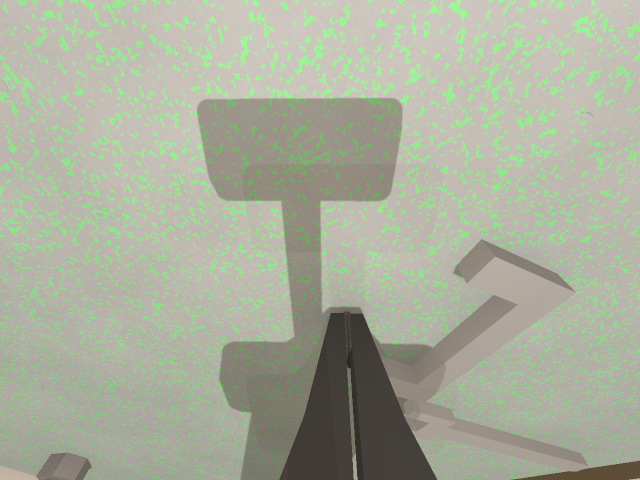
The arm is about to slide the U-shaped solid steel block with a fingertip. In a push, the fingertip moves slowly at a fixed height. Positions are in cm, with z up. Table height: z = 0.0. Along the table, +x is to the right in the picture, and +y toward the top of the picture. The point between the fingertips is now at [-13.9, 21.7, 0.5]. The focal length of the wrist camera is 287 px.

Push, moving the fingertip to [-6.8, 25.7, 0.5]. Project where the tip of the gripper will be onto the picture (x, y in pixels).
[518, 263]

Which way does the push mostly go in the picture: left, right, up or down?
right

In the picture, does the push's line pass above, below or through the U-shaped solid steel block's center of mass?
Above it

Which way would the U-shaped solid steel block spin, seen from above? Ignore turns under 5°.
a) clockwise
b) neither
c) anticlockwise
a

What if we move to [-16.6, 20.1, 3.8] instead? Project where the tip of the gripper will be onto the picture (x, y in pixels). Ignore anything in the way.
[285, 403]
